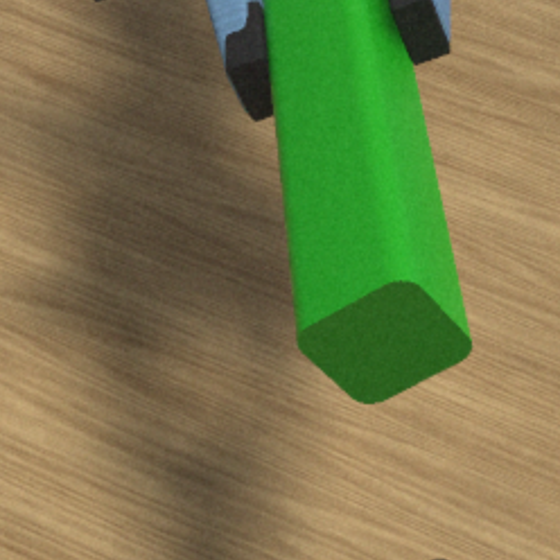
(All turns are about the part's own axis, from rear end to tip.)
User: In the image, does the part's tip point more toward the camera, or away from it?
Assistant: toward

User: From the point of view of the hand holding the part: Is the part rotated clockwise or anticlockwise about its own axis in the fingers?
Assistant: clockwise
